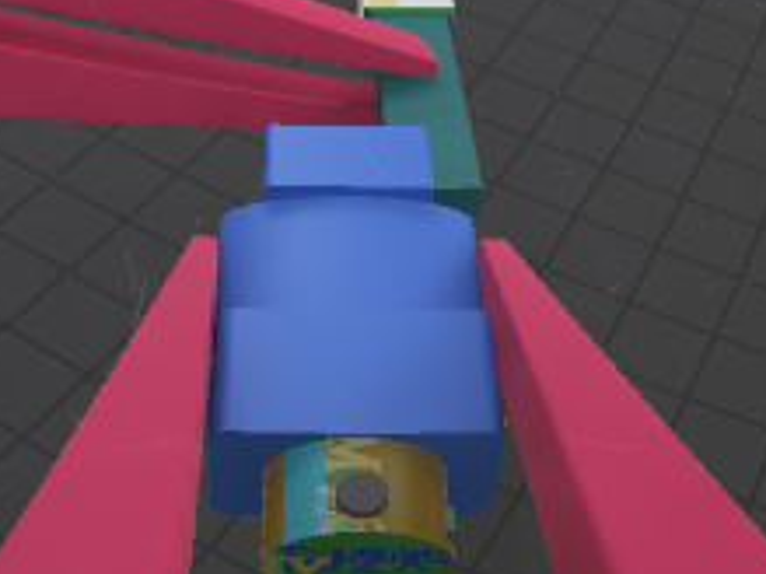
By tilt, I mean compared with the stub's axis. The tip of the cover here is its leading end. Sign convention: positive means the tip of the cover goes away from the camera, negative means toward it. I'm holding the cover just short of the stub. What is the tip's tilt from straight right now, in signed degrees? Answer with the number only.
-9.7
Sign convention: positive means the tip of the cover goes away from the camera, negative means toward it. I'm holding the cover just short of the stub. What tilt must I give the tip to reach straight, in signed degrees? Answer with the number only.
9.7
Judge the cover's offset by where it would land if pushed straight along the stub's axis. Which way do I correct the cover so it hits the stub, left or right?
right
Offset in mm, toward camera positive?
9.3 mm
